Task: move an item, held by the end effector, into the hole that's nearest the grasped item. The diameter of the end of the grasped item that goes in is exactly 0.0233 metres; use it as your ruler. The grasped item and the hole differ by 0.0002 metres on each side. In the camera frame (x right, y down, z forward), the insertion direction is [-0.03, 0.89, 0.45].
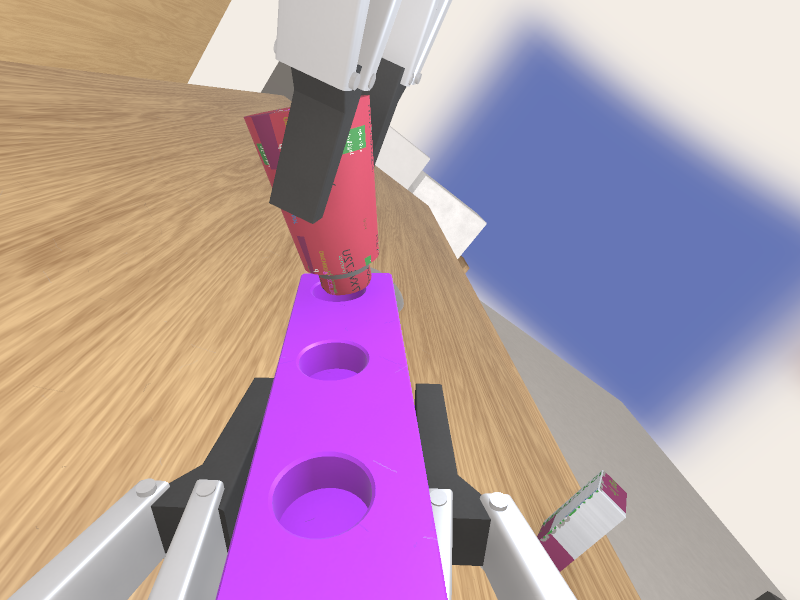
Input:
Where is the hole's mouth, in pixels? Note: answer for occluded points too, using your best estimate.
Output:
(338, 289)
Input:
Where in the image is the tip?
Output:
(347, 284)
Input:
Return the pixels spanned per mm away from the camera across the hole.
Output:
0.9
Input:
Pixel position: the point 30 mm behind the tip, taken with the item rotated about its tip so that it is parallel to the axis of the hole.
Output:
(346, 221)
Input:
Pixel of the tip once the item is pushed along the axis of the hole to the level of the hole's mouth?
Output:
(347, 288)
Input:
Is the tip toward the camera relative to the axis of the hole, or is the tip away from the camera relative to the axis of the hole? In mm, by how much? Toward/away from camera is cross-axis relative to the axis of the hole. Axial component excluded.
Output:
0 mm
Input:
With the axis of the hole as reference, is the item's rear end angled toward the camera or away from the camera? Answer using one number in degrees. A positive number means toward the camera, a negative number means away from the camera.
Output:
-1.7
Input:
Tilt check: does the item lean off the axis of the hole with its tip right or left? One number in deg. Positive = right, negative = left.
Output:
10.3
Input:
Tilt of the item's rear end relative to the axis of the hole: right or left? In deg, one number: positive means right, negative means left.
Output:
-10.3
